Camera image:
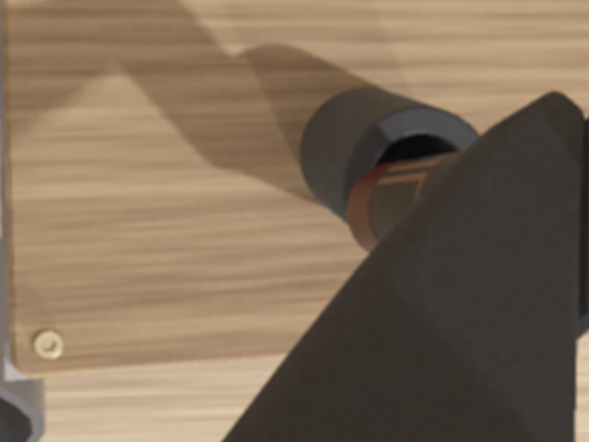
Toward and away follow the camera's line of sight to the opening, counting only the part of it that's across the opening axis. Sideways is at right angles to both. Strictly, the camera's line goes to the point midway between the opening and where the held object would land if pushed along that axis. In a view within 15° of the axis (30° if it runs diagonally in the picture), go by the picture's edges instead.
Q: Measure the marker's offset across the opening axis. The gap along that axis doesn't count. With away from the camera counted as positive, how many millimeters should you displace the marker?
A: 1.8 mm
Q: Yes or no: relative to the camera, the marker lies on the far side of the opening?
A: No
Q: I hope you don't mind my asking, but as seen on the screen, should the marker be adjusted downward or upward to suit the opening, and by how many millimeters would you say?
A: Upward, 5.4 mm
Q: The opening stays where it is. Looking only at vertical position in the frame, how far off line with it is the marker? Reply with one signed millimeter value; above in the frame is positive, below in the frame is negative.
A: -5.4 mm
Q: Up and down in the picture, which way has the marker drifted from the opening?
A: Down
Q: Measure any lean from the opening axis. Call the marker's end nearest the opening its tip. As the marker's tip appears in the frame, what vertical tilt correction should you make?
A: Tip tilted up
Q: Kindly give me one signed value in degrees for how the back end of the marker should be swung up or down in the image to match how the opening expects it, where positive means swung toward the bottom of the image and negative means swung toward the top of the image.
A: +11°
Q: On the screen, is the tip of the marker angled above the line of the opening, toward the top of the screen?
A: No
